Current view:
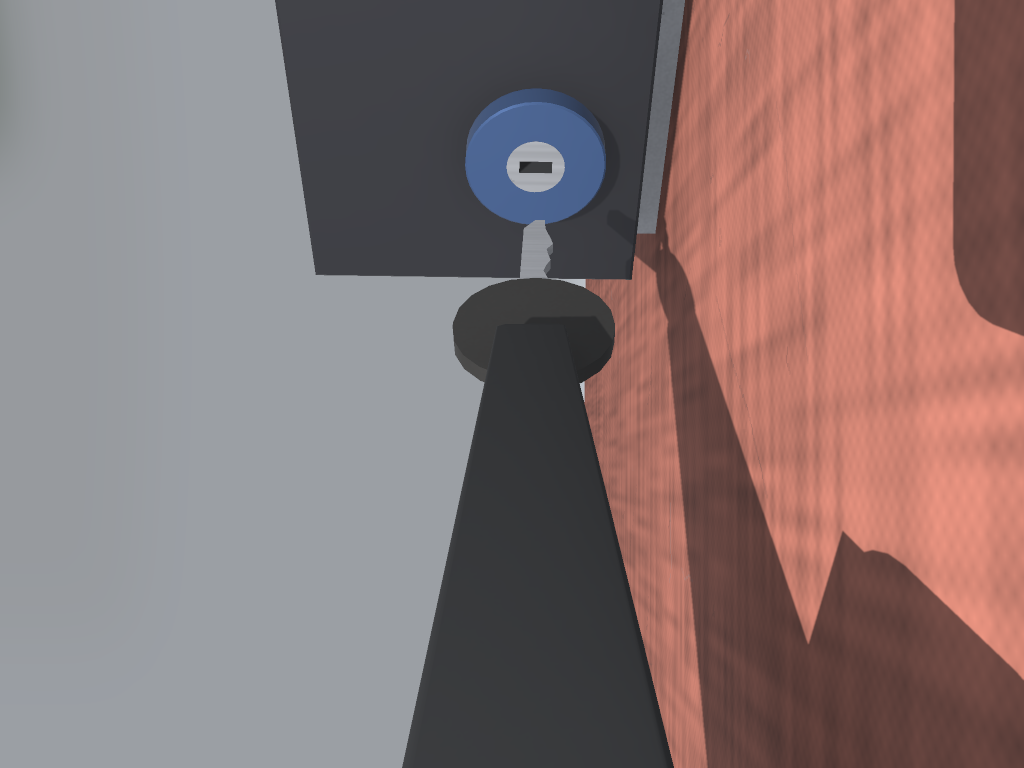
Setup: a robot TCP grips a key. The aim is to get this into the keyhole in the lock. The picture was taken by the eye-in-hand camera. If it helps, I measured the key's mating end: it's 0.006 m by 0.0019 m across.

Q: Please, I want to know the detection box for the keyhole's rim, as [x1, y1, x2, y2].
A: [519, 161, 552, 173]
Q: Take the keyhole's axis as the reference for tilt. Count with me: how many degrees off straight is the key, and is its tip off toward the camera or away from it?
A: 2 degrees, away from the camera.
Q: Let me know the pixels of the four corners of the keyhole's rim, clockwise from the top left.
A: (519,161), (552,161), (551,173), (519,172)
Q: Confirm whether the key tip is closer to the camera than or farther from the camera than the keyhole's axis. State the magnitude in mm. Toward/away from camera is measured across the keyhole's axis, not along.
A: 0 mm
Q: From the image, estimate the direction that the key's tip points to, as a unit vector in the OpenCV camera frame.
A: [0.05, -0.66, 0.75]
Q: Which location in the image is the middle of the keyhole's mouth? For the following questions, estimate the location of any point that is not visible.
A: (535,167)
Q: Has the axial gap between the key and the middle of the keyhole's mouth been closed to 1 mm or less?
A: No
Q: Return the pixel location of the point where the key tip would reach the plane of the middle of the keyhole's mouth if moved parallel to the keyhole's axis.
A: (539,166)
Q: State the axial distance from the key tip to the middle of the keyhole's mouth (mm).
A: 21 mm
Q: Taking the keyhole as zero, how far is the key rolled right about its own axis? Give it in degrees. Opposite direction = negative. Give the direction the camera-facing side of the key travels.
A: -2
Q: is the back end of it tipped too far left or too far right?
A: left
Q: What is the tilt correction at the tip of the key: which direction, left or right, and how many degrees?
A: Left, 2°
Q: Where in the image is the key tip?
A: (540,224)
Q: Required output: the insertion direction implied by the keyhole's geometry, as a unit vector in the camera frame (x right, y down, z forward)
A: [0.01, -0.69, 0.73]
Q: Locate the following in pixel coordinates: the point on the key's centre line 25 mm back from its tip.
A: (535,302)
